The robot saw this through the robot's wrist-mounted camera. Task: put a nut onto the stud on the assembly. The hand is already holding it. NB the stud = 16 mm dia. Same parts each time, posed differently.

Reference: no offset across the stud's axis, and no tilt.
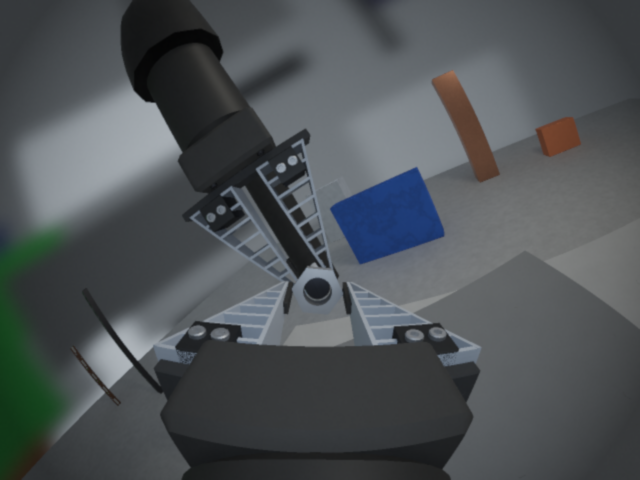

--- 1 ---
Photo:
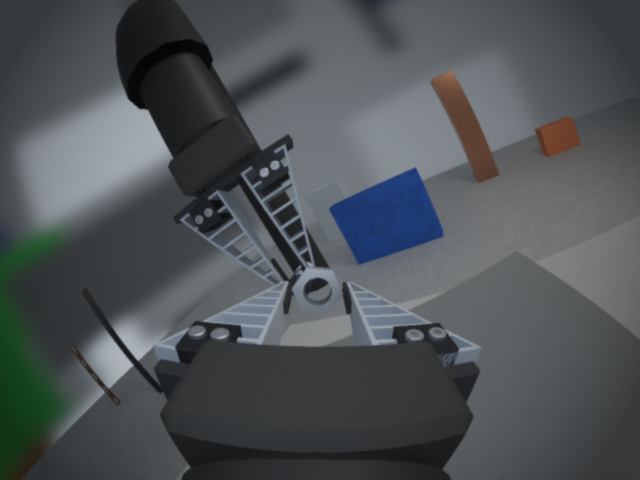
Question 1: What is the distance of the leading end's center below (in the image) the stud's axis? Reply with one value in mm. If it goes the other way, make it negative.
-0.5
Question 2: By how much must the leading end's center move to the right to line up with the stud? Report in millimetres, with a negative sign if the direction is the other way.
-11.6
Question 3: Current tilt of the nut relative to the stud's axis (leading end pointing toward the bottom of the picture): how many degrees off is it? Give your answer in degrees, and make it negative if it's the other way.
-0.1
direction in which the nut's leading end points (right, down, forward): [-0.01, 0.01, 1.00]

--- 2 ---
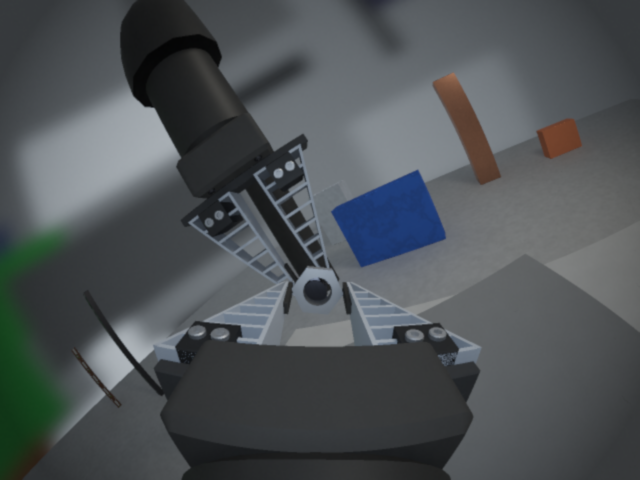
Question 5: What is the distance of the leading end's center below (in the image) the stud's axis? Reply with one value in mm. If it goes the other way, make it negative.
-3.1
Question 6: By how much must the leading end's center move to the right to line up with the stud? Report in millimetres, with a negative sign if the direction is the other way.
-1.6
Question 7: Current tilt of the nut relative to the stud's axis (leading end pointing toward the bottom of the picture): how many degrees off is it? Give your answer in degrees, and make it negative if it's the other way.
-0.6
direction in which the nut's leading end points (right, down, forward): [-0.01, 0.01, 1.00]
